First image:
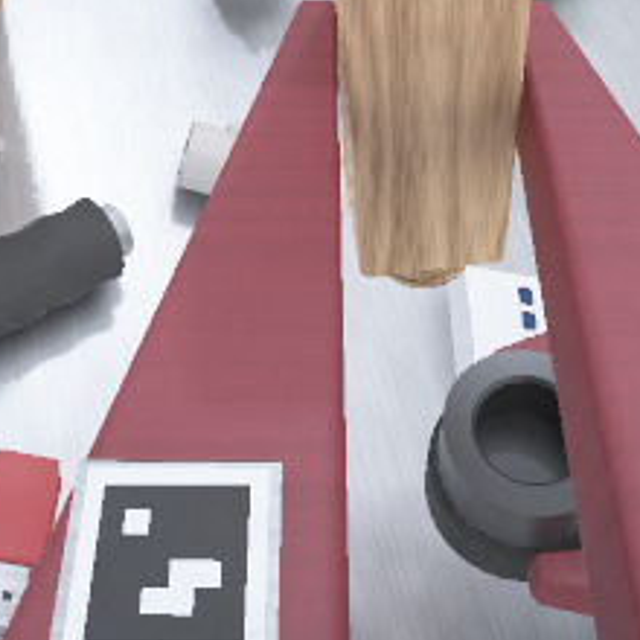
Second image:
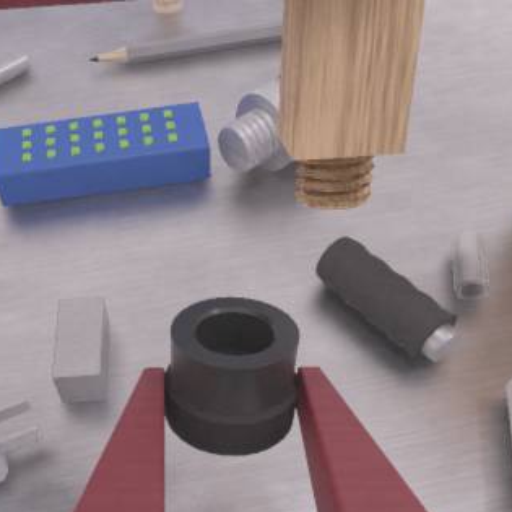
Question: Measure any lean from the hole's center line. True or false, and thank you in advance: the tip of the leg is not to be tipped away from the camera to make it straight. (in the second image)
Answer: False
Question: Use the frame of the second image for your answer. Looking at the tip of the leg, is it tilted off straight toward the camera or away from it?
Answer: Toward
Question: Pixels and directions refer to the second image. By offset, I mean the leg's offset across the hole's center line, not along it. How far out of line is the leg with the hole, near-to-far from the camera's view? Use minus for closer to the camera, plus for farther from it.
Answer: +19.3 mm
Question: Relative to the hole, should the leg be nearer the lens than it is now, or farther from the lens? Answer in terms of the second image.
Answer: Nearer
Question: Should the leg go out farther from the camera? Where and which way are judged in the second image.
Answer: No
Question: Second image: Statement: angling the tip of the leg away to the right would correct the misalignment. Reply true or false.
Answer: false
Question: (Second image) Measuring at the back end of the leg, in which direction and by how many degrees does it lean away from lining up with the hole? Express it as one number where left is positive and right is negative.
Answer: +4°
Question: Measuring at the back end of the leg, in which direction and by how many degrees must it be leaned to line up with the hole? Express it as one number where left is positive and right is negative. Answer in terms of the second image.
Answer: -4°
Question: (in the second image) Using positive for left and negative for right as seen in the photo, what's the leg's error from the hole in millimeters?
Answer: -17.3 mm
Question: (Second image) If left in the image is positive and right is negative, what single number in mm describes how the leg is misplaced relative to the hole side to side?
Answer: -17.3 mm
